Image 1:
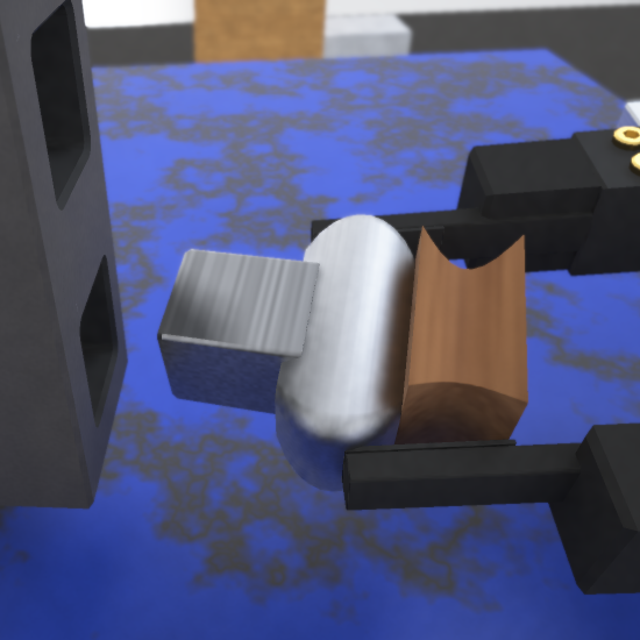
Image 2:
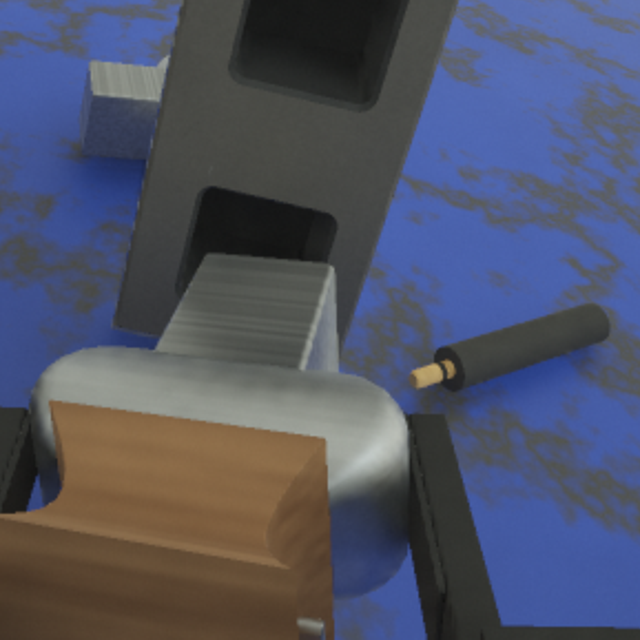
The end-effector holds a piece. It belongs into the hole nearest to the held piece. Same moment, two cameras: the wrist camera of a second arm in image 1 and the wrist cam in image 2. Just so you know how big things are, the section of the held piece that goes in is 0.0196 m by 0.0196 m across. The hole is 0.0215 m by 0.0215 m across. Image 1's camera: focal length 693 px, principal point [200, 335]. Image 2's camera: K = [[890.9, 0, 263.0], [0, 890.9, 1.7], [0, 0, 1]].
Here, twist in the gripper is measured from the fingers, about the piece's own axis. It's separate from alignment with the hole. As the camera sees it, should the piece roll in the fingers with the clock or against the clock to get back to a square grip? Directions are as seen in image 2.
with the clock

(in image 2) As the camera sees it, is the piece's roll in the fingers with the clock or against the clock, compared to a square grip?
against the clock

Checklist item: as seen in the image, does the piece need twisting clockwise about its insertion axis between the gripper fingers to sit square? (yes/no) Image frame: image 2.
Yes

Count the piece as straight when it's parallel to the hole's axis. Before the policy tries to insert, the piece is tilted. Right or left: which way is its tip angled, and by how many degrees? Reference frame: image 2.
Right, 11 degrees

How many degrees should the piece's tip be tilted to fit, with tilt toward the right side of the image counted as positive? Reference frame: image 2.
-11°

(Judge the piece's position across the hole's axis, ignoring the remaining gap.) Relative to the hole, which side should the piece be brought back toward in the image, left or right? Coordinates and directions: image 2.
Left

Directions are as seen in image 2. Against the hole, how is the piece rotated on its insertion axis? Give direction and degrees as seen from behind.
Anticlockwise 17°

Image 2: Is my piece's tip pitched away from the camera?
Yes.

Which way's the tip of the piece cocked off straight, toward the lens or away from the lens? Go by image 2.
Away
